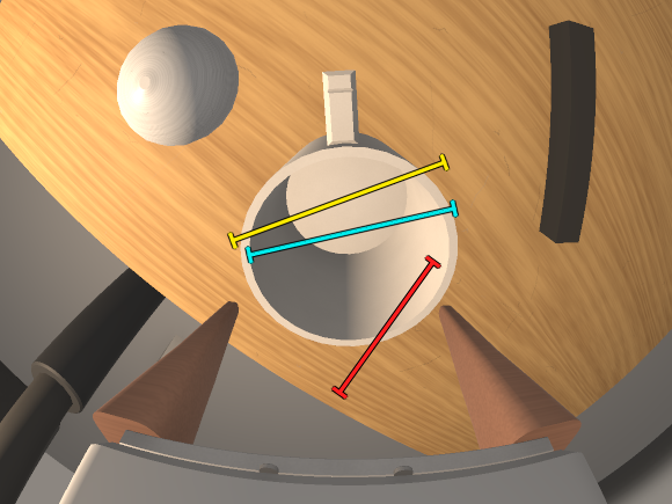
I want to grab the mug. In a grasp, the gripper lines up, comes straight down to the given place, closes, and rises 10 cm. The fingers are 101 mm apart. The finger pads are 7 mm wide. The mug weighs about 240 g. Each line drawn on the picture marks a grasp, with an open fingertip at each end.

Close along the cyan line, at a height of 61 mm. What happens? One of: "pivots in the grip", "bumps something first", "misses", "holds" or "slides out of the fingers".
holds
